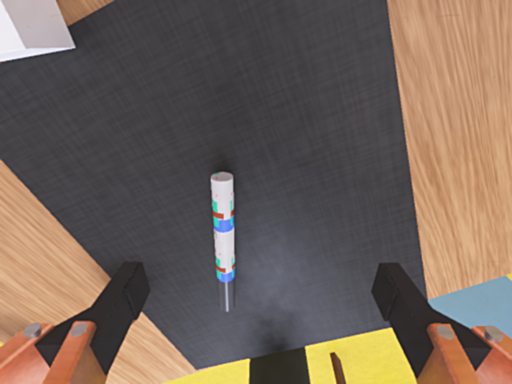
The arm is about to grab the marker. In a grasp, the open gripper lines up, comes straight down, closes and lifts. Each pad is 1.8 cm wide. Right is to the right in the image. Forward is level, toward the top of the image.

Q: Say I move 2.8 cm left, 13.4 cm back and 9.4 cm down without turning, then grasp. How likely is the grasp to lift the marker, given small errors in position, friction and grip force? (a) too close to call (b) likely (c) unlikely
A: b

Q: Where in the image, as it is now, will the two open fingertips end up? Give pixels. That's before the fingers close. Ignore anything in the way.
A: [180, 300] and [281, 300]

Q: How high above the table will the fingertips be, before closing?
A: 0.4 cm

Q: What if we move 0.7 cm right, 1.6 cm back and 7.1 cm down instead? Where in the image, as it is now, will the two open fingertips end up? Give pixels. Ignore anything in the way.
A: [198, 216] and [342, 216]

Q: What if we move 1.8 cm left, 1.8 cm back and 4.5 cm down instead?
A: [150, 242] and [311, 242]
